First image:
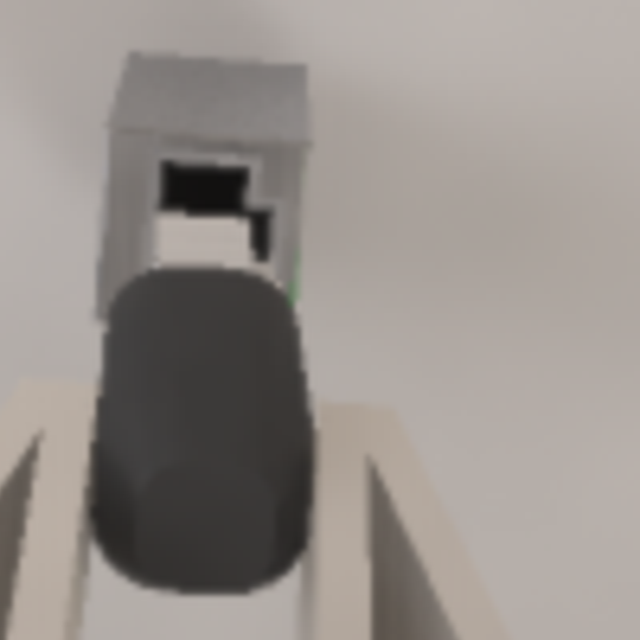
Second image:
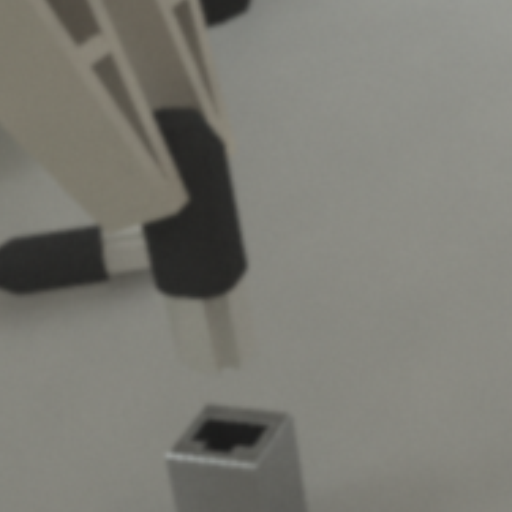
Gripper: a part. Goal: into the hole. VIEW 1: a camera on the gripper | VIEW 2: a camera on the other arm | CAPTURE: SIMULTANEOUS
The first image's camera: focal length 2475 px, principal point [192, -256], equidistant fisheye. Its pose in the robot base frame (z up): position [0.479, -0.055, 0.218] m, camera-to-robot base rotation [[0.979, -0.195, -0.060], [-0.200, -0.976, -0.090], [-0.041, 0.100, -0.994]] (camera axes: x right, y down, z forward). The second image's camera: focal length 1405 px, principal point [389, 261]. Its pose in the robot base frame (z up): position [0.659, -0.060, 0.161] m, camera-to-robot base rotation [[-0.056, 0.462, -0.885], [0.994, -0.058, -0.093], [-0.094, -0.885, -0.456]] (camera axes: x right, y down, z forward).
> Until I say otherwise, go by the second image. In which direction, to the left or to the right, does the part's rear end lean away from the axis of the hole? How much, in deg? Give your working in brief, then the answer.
Leading end at [218, 355]
30 mm back along its center line: [185, 196]
If it were straight, that would be at [189, 192]
The difference has a component of 5.1 px to the left
At about 6.45 px/mm, that's 5.1 / 6.45 = 0.8 mm
Its rear end leans asin(0.8 / 30) = 2° that way, so its leading end points to the right
Answer: 2 deg left
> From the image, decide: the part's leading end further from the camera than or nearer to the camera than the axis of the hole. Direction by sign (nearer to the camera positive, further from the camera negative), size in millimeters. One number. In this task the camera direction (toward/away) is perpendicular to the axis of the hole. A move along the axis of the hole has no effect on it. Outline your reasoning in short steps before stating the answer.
The second image: leading end at [218, 355], hole at [229, 433]
The first image: leading end at [197, 290], hole at [200, 235]
Let g be the gap along the axis, d the offset away from the second image's camera, and s the offset to the right in the second image
s ≈ 0.4 mm
In the second image it looks 13.0 mm out along the axis: 0.84 g + 0.55 d = 13.0
In the first image it looks 0.3 mm across the axis (right is positive): -0.84 d - 0.54 s = 0.3
Solving: g = 15.9 mm, d = -0.6 mm
Answer: 0.6
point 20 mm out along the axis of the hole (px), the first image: [189, 316]
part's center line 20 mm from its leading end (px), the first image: [200, 386]
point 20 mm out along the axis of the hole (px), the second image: [212, 332]
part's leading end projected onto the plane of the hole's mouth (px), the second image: [232, 434]
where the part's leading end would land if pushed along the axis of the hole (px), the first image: [205, 228]
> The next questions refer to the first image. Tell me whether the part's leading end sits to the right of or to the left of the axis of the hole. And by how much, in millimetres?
0.3 mm right
